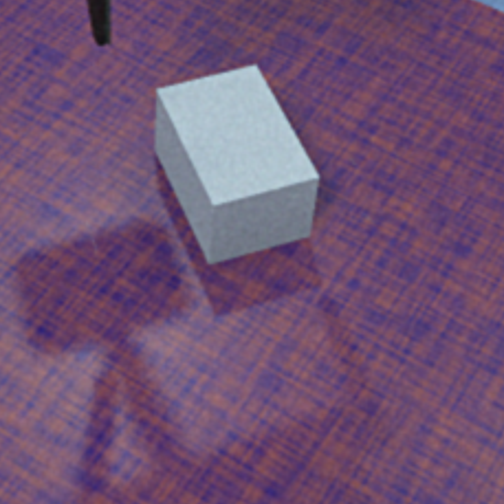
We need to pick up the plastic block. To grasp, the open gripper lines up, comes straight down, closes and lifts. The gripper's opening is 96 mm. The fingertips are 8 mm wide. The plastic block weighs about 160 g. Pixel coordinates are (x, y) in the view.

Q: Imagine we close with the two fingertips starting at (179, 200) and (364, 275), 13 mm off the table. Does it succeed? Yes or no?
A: No
